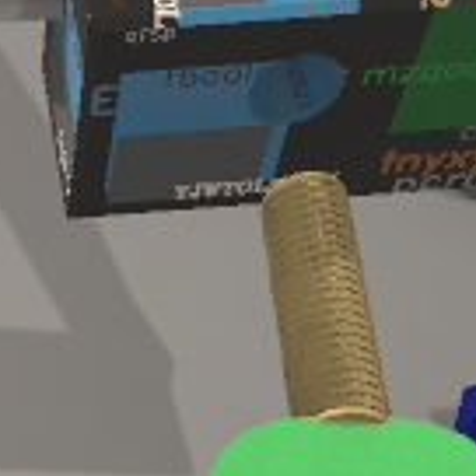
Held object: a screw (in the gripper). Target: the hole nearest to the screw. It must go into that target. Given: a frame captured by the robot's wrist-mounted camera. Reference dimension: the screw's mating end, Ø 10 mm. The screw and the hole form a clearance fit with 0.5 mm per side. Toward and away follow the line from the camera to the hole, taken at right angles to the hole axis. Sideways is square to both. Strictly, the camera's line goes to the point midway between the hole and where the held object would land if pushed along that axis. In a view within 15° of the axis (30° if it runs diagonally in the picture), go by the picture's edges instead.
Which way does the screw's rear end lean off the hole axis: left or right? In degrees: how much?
3° left
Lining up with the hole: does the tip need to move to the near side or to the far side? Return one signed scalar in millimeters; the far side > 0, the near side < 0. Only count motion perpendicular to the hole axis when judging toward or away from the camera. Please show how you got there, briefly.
Tip at (303, 202), hole at (294, 90)
Gap along the axis ≈ 12.6 mm
Pushed straight in, it lands at (282, 118)
Its miss has a component of 22.8 px to the far side
Scale that way ≈ 5.71 px/mm
Offset = 22.8 / 5.71 = 4.0 mm
Answer: -4.0
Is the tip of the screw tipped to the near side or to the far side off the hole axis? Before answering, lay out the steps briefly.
Tip at (303, 202)
30 mm back along its center line: (338, 405)
If it were straight, that would be at (360, 424)
The difference has a component of 20.6 px to the near side
At about 4.63 px/mm, that's 20.6 / 4.63 = 4.4 mm
Its rear end leans asin(4.4 / 30) = 8° that way, so its tip points to the far side
Answer: far side
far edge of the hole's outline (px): (302, 120)
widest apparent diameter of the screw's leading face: 87 px
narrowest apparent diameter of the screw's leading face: 60 px
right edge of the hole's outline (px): (342, 73)
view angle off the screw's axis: 44°
